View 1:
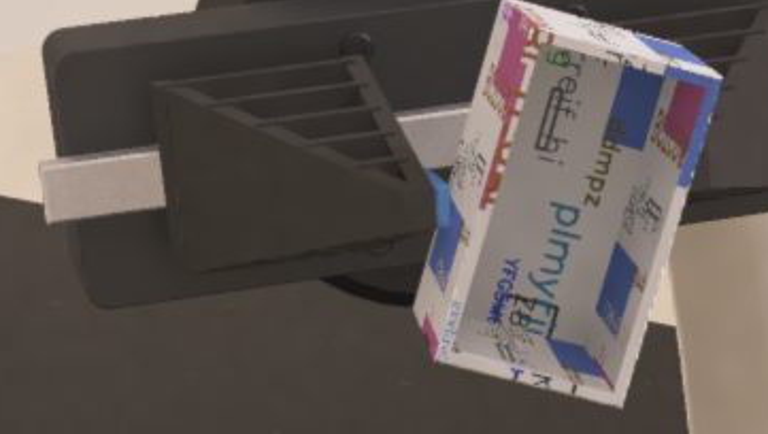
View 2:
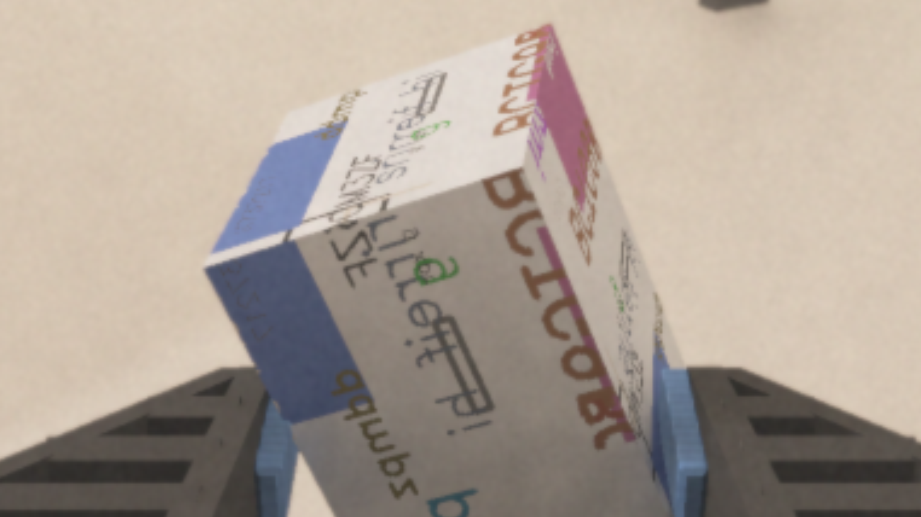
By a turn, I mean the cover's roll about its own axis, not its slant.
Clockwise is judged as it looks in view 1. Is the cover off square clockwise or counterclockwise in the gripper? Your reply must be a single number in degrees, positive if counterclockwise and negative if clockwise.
-22
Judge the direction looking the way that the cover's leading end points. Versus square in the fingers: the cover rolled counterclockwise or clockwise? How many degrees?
Counterclockwise, 22 degrees
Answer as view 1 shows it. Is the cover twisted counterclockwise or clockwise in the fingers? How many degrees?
Clockwise, 22 degrees
